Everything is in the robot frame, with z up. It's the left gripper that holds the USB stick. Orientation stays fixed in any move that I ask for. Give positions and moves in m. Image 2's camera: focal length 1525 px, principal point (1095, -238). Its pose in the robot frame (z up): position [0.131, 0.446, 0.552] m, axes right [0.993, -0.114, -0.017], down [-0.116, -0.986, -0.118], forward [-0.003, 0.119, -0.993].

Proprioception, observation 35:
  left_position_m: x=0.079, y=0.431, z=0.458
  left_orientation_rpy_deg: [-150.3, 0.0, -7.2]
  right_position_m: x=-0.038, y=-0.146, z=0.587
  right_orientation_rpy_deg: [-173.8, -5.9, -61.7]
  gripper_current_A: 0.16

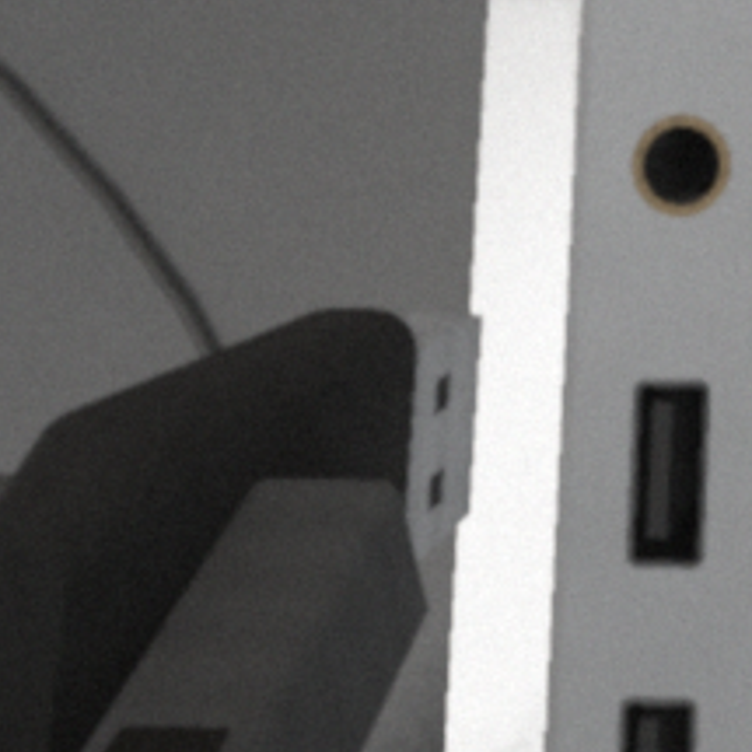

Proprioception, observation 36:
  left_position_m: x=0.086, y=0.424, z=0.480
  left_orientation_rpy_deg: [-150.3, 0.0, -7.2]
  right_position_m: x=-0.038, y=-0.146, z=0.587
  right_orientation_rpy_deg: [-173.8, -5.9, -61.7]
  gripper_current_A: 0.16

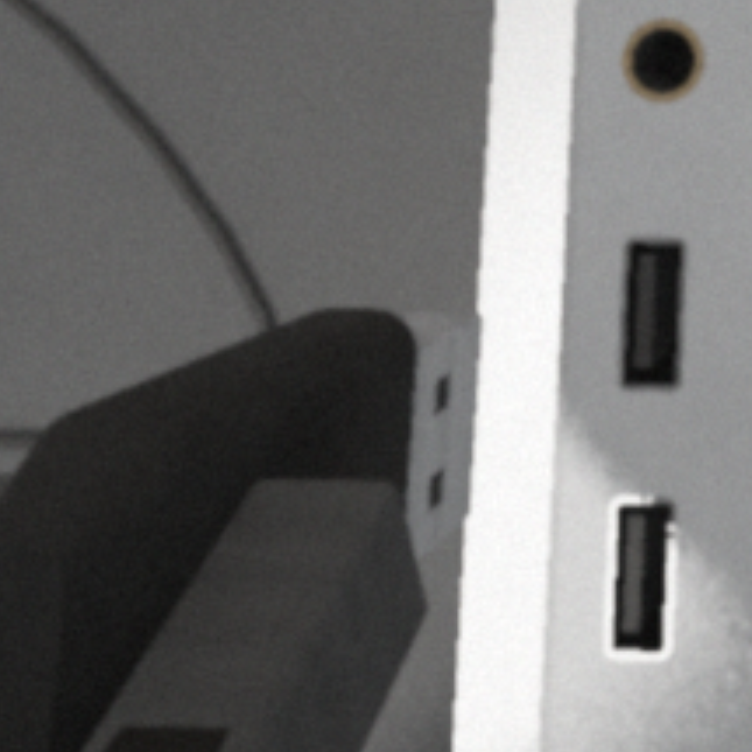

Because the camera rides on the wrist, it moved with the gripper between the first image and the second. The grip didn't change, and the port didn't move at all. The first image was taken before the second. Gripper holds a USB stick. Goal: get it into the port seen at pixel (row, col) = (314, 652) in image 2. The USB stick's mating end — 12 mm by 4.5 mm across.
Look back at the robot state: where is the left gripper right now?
x=0.086, y=0.424, z=0.480
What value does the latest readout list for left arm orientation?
[-150.3, 0.0, -7.2]
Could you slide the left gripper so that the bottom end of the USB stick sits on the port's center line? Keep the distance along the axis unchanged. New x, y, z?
x=0.086, y=0.420, z=0.480
